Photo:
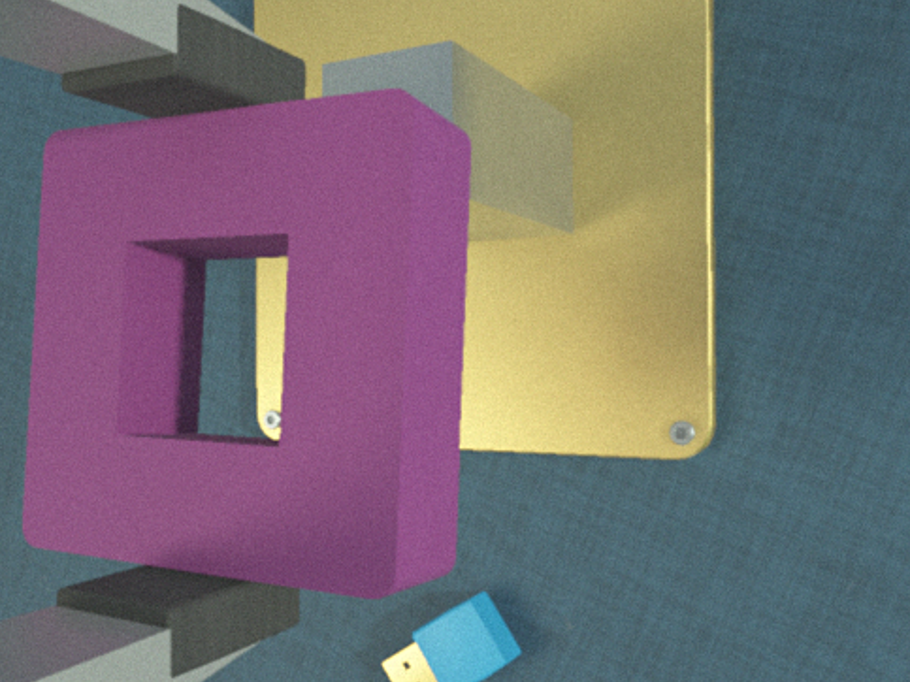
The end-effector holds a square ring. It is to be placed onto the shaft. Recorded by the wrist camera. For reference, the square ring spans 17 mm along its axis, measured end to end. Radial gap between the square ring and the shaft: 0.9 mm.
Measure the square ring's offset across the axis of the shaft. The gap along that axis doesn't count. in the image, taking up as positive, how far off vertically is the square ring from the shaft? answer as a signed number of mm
-35.9 mm
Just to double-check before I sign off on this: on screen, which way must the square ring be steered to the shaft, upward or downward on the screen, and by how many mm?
Upward, 35.9 mm
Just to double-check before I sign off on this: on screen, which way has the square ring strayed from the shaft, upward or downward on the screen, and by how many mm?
Downward, 35.9 mm
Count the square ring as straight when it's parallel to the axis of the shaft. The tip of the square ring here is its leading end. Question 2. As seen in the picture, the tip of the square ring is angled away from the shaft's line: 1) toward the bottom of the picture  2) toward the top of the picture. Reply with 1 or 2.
1
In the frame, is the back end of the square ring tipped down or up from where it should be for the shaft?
up
